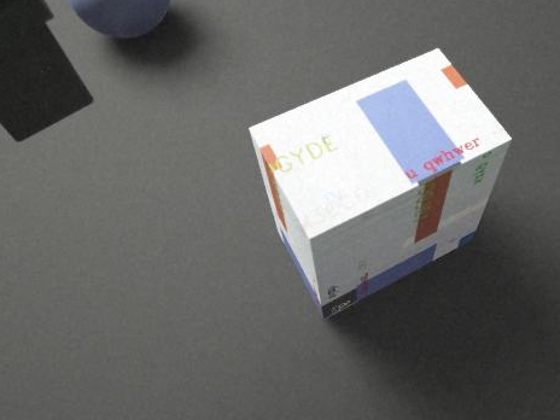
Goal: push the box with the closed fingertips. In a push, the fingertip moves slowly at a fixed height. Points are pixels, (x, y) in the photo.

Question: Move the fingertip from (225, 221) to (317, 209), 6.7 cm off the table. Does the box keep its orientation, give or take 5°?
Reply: No.
